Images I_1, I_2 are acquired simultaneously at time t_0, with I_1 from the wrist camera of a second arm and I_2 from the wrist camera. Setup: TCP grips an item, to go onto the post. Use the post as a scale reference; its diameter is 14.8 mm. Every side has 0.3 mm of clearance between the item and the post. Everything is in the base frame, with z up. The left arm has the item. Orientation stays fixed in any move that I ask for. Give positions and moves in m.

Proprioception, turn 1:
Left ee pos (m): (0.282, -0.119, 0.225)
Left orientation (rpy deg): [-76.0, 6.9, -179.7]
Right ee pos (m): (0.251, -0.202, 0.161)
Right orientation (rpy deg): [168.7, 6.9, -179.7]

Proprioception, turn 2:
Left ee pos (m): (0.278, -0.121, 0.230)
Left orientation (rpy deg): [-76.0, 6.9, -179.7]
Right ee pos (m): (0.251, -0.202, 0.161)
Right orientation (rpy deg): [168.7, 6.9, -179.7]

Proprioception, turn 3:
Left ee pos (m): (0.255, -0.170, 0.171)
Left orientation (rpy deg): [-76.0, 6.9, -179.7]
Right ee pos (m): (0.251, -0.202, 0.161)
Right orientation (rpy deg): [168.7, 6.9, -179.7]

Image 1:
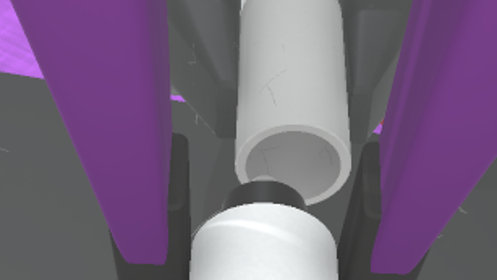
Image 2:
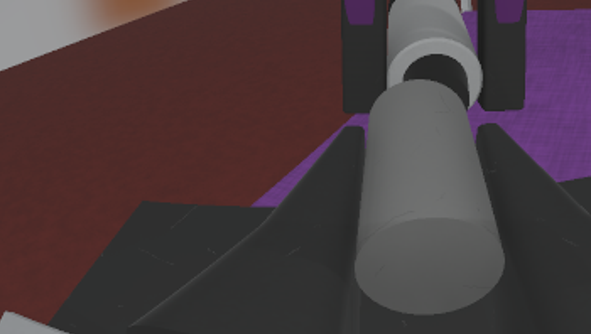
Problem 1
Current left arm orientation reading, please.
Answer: [-76.0, 6.9, -179.7]
